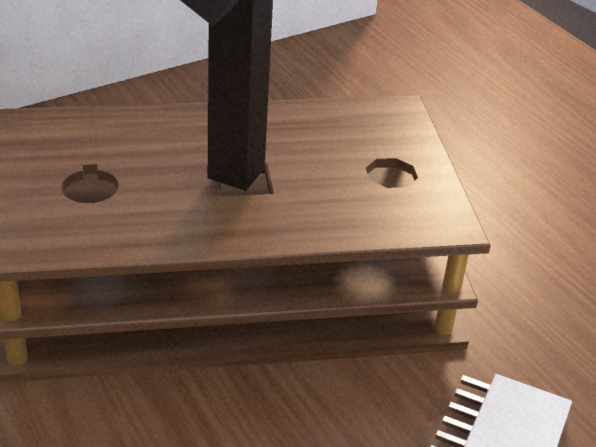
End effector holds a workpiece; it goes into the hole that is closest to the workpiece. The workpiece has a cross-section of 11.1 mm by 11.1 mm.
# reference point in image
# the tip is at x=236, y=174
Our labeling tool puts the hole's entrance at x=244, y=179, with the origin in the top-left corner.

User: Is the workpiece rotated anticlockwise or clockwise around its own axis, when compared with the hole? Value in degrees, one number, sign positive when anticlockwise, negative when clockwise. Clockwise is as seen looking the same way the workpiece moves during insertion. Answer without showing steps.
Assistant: -32.9
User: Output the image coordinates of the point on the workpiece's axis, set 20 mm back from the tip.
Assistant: x=238, y=109
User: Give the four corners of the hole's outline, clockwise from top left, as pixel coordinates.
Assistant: x=217, y=166, x=265, y=164, x=271, y=192, x=222, y=194
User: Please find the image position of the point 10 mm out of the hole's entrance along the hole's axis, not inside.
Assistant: x=245, y=147
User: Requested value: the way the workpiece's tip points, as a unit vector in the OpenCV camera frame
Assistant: [-0.06, 0.78, 0.62]
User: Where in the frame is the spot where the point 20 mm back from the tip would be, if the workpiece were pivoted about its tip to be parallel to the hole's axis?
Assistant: x=238, y=109
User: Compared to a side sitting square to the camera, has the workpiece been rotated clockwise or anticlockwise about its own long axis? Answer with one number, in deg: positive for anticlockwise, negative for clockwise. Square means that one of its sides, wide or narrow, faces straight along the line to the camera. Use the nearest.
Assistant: -25.6
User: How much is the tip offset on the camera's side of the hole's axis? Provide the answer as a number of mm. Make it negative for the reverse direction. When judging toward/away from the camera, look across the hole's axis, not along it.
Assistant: 0
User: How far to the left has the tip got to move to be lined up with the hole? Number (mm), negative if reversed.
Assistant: -2
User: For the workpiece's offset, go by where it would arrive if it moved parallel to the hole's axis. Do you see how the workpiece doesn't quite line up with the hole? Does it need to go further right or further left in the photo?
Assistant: It needs to go further right.
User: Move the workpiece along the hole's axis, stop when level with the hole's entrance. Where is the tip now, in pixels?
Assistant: x=236, y=179
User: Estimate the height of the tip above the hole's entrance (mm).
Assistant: 1
